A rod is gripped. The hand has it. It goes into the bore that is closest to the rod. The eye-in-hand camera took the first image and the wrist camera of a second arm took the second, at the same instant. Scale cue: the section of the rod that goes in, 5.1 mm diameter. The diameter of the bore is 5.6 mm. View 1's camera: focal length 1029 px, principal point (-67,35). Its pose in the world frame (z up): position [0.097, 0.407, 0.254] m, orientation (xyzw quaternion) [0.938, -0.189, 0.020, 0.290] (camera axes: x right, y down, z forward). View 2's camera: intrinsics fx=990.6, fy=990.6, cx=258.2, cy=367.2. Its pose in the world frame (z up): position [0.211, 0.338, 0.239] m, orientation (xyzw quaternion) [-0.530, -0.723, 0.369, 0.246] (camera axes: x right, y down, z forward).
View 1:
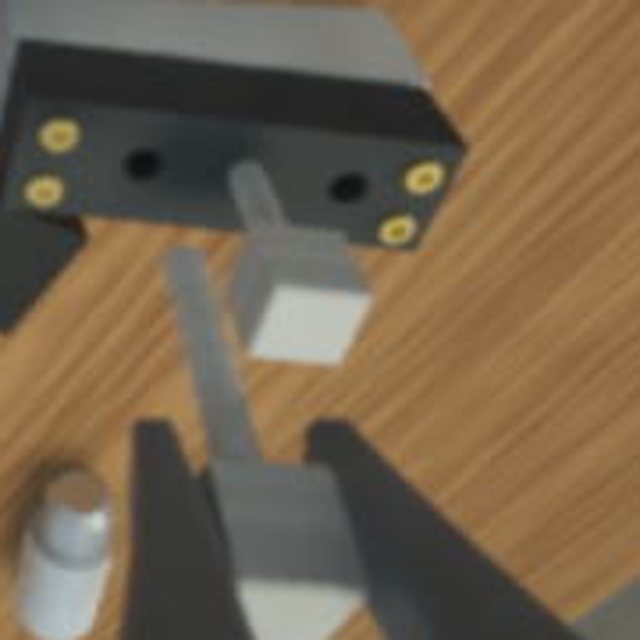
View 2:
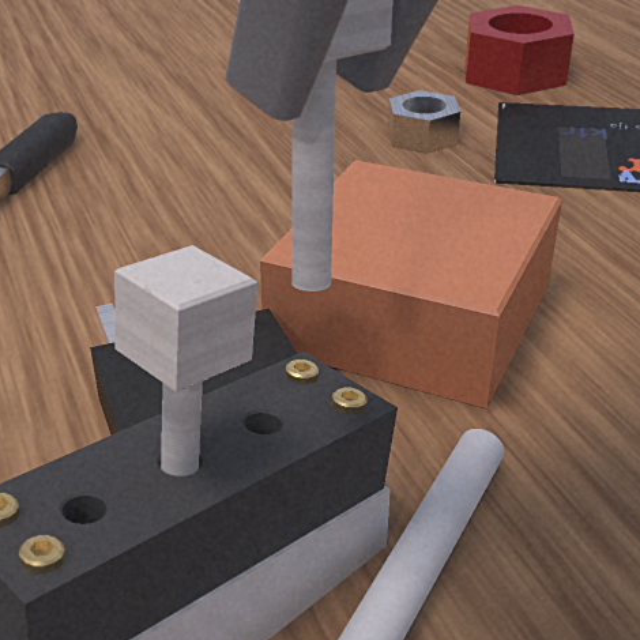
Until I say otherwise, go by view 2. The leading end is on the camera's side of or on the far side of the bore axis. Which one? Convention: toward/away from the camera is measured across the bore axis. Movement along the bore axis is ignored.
camera's side
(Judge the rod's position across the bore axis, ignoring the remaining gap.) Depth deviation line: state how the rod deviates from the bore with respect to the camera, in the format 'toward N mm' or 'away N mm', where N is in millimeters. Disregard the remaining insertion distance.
toward 3.1 mm
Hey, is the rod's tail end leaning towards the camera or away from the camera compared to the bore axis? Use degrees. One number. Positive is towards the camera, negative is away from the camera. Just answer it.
-3
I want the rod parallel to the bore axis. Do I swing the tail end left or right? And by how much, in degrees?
5 degrees right
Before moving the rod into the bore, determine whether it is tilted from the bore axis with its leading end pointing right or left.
right
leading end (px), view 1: (183,259)
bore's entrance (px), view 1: (142,166)
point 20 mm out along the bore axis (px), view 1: (170,265)
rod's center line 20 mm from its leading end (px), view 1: (222,405)
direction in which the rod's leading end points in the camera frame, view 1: [-0.02, -0.61, 0.80]
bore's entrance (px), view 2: (263,421)
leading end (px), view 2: (311,283)
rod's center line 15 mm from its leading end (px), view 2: (312,171)
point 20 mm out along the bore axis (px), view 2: (273,301)
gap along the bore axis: 24.8 mm
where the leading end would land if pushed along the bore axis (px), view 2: (294,437)
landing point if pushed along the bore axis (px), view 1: (145,135)
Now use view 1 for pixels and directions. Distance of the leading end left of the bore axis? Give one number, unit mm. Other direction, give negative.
-1.6
